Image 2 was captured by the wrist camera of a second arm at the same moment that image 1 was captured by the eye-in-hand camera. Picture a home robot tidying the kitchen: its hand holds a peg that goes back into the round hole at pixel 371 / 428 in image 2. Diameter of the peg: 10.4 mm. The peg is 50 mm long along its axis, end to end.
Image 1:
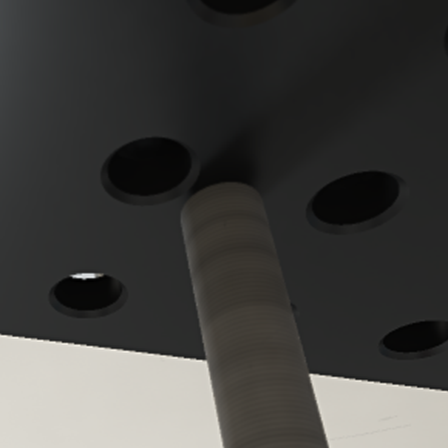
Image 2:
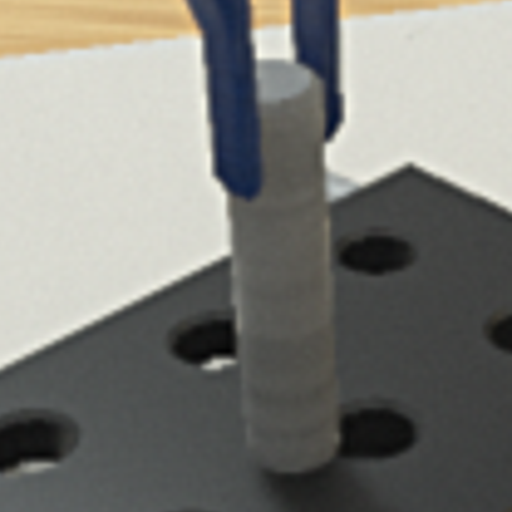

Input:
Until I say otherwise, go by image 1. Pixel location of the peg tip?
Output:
[219, 205]

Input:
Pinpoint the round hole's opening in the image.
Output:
[149, 173]

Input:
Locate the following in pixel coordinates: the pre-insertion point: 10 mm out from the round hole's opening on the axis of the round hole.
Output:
[154, 233]

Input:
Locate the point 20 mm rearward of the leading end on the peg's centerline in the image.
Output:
[247, 328]

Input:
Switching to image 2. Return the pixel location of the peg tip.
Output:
[293, 449]

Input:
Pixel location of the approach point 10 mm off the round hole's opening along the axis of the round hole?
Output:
[367, 360]

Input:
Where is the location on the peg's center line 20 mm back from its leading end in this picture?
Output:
[284, 313]

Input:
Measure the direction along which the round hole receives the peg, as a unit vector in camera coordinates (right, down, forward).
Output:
[-0.04, 0.82, 0.57]

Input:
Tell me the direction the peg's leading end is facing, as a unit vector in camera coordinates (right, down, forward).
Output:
[-0.07, 0.78, 0.62]

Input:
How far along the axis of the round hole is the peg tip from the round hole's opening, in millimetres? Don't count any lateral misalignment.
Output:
1.7 mm

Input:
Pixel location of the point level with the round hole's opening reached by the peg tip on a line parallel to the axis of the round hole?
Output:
[294, 460]

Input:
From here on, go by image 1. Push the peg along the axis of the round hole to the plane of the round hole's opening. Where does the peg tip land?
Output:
[218, 195]

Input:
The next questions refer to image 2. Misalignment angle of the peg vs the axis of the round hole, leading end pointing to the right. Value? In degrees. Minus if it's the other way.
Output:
-1

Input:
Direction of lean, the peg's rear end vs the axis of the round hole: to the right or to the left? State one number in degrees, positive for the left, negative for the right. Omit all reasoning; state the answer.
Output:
-1

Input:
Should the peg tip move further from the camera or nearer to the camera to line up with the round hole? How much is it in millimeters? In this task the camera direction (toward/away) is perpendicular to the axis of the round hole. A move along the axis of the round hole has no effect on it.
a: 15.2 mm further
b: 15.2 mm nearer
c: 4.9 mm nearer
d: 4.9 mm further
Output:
d

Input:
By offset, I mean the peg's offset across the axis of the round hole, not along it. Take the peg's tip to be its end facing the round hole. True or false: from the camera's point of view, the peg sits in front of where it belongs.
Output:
True

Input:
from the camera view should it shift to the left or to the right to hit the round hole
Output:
to the right

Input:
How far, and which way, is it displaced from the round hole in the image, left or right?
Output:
9.2 mm left

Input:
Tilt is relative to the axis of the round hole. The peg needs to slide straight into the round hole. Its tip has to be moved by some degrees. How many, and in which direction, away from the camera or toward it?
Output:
4 degrees, toward the camera.

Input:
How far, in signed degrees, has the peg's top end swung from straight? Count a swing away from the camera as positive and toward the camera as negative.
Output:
-4°
